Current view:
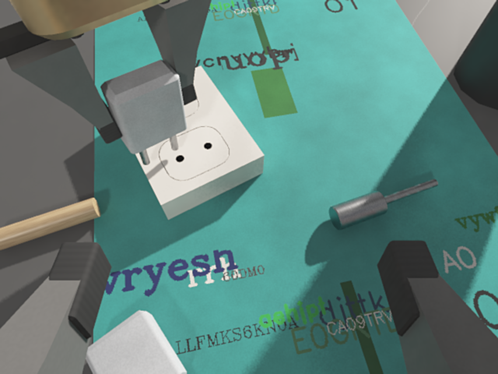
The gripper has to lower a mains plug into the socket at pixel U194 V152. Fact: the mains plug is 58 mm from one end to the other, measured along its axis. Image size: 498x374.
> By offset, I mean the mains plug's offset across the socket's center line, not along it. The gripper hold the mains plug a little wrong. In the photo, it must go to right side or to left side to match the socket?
Right side

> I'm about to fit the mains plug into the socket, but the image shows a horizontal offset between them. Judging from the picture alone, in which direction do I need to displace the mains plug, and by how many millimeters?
Right, 19 mm.

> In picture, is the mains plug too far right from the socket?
No

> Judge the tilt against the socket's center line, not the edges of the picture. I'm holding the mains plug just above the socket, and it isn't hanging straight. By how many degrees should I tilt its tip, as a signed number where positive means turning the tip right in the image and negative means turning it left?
3°

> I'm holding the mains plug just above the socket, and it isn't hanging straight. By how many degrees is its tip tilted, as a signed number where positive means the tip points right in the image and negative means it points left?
-3°

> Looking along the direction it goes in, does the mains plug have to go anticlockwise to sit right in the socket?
No

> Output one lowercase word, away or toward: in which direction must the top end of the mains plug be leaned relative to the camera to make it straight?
toward

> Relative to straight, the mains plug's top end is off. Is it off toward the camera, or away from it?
away

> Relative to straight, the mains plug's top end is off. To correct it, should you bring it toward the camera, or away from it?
toward
